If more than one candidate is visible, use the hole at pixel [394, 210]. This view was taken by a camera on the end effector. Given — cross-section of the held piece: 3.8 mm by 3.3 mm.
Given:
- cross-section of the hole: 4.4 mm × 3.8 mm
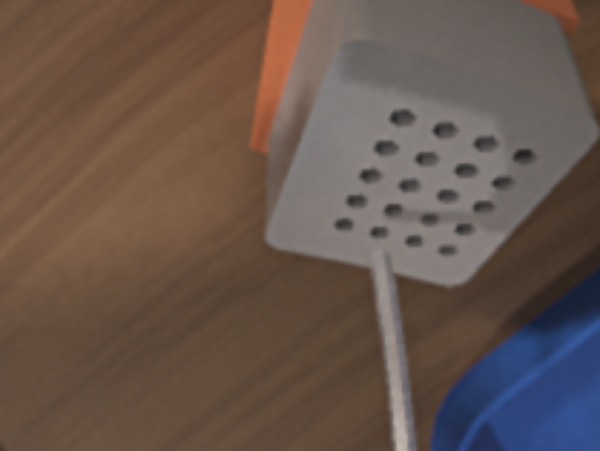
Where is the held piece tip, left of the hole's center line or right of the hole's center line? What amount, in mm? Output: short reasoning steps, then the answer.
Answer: Tip at (379, 255), hole at (394, 210)
Gap along the axis ≈ 9.2 mm
Pushed straight in, it lands at (377, 215)
Its miss has a component of 17.3 px left
Scale that way ≈ 5.62 px/mm
Offset = 17.3 / 5.62 = 3.1 mm
Answer: Left, 3.1 mm
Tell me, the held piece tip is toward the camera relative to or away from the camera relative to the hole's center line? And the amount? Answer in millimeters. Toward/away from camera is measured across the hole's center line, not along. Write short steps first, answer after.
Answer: Tip at (379, 255), hole at (394, 210)
Gap along the axis ≈ 9.2 mm
Pushed straight in, it lands at (377, 215)
Its miss has a component of 4.6 px away from the camera
Scale that way ≈ 3.37 px/mm
Offset = 4.6 / 3.37 = 1.4 mm
Answer: Away, 1.4 mm
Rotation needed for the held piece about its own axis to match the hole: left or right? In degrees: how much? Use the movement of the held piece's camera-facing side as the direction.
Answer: Can't tell exactly from this view: probably between 20° left and 32° right. I'd look again from closer, or from another side.
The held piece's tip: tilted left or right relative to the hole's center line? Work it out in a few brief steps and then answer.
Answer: Tip at (379, 255)
30 mm back along its center line: (400, 410)
If it were straight, that would be at (382, 410)
The difference has a component of 17.7 px right
At about 6.31 px/mm, that's 17.7 / 6.31 = 2.8 mm
Its rear end leans asin(2.8 / 30) = 5° that way, so its tip points left
Answer: Left
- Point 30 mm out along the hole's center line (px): (401, 355)
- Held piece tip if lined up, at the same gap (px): (397, 251)
